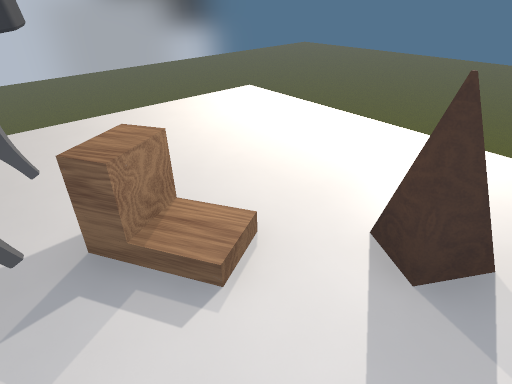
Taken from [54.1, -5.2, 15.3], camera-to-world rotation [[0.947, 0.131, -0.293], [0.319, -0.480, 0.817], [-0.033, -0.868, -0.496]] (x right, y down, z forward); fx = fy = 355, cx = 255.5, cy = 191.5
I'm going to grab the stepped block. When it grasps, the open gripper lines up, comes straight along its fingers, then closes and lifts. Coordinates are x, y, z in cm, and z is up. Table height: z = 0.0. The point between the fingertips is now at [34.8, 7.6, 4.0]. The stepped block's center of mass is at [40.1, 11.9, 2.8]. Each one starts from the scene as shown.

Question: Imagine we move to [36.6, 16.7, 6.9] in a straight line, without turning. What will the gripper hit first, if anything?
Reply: The stepped block

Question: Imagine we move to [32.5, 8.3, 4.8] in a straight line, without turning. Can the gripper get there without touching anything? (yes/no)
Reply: yes

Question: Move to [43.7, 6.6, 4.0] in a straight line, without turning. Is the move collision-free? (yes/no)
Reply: no

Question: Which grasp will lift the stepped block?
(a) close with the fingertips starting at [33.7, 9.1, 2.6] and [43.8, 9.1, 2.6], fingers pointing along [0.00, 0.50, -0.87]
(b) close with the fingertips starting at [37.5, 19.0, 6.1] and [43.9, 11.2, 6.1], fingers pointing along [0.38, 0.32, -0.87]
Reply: (a)

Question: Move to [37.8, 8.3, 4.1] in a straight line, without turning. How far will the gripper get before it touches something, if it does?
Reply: All the way

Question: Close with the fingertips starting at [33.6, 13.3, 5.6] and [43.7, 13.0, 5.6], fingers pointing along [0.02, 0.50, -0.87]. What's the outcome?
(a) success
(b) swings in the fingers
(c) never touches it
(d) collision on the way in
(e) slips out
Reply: a

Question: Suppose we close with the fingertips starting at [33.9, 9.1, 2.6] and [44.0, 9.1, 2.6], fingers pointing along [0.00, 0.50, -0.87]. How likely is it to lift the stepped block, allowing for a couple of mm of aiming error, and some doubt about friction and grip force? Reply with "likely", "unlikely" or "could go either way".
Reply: likely

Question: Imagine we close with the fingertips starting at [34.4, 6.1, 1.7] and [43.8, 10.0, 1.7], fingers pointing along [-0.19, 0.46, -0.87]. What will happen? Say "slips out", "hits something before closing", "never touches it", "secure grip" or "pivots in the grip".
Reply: hits something before closing

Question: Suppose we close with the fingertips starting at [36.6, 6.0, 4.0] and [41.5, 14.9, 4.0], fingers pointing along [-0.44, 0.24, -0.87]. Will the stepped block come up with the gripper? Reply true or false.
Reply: false
